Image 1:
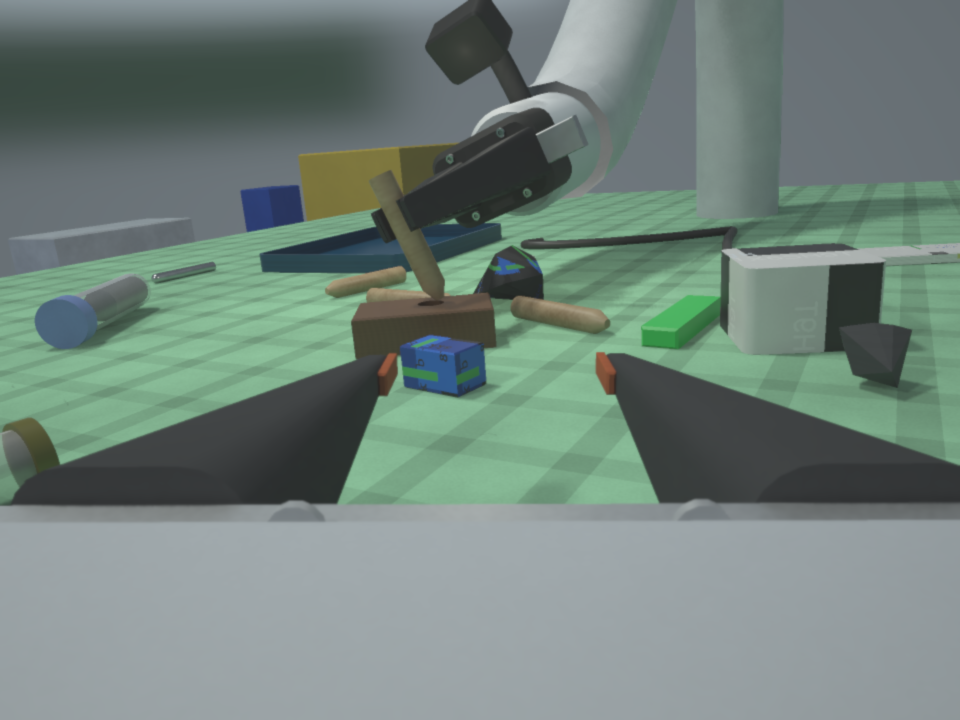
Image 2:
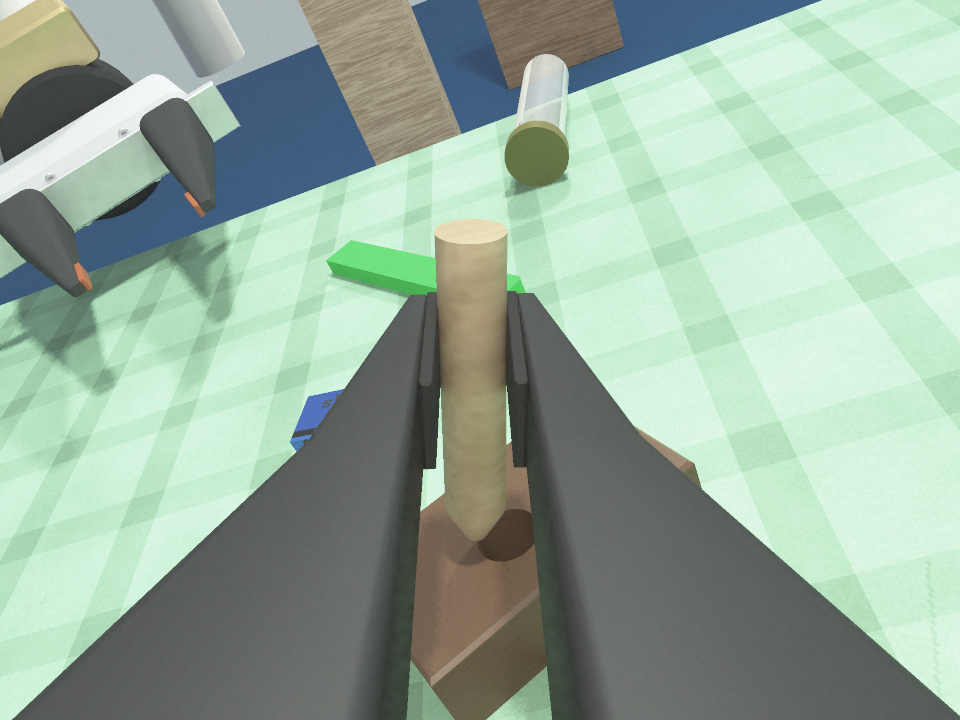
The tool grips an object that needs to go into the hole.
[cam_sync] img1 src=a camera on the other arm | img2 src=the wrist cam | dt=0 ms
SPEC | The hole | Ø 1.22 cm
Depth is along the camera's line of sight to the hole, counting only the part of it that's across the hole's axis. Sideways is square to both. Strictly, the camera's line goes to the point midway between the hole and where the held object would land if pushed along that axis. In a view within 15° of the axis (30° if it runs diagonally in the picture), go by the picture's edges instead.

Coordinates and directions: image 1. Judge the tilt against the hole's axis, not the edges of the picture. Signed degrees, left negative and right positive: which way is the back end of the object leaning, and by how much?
-21°
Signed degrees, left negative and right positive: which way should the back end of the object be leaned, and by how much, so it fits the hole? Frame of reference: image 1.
+21°
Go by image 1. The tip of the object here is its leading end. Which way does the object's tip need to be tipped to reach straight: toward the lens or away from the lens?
Away from the lens, by 4°.
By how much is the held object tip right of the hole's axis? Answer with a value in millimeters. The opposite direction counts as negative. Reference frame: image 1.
4.4
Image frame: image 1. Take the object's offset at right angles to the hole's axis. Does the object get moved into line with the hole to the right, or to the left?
left
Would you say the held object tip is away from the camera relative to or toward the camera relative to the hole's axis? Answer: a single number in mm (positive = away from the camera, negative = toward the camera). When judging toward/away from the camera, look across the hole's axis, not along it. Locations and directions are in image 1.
-3.2
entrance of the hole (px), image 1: (430, 303)
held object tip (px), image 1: (440, 298)
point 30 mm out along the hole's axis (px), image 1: (424, 236)
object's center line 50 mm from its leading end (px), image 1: (389, 195)
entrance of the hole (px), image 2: (507, 534)
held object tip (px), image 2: (476, 533)
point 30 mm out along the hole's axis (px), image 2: (448, 421)
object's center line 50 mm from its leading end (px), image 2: (471, 286)
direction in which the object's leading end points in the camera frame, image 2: [0.01, 0.87, 0.49]
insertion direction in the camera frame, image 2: [0.35, 0.74, 0.57]
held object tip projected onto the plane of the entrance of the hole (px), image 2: (480, 541)
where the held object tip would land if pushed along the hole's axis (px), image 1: (440, 303)
